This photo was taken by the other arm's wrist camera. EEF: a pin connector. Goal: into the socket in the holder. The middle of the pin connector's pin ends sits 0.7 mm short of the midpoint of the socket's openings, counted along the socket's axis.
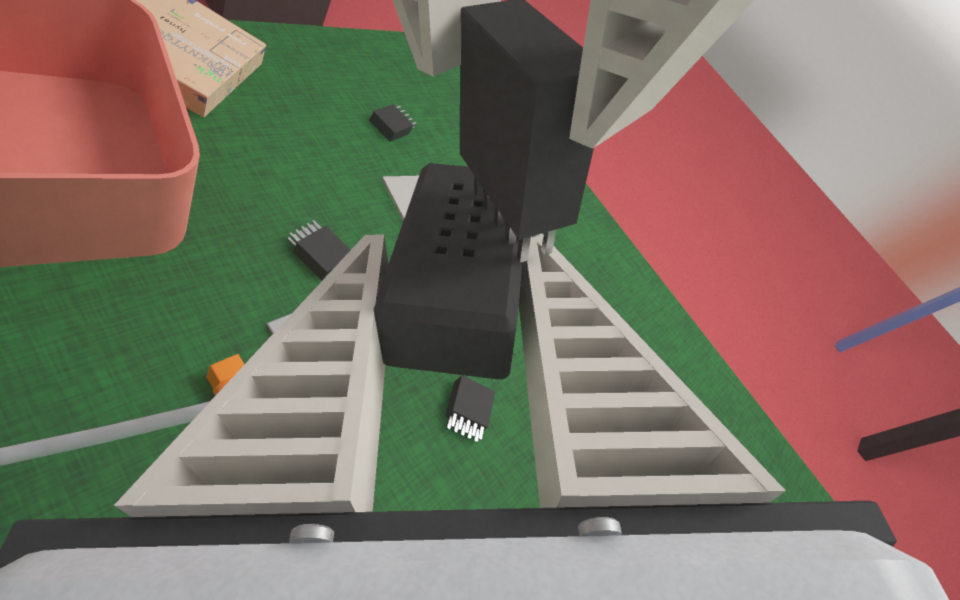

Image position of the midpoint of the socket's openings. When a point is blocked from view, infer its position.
[462, 216]
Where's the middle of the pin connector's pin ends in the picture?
[510, 221]
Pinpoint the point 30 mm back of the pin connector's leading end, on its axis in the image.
[525, 72]
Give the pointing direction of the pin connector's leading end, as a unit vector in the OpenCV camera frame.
[-0.02, 0.65, 0.76]
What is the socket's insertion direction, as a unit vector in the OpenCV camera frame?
[-0.02, 0.68, 0.73]
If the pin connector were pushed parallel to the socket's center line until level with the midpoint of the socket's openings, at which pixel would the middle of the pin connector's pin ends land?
[510, 223]
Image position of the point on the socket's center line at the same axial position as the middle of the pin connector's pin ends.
[462, 214]
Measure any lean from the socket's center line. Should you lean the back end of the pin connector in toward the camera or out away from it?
away
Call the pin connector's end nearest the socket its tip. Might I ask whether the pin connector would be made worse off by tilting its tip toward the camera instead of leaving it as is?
No
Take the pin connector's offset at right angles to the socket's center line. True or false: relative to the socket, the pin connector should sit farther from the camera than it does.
True
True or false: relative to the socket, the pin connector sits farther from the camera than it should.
False
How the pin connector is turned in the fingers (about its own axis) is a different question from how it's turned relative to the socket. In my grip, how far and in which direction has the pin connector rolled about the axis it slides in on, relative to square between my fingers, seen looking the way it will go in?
24° clockwise
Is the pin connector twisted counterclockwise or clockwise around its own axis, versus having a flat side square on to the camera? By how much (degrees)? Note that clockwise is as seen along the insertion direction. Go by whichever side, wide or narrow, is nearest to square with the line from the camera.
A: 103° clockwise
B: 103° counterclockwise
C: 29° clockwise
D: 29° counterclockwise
D
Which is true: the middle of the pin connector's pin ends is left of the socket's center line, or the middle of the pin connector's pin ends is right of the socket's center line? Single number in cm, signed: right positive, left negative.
0.96
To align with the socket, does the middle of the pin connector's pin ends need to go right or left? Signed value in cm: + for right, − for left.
-0.96
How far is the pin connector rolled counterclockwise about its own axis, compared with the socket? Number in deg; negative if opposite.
30
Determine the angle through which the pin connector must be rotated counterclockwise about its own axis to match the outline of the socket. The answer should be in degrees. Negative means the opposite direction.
-30
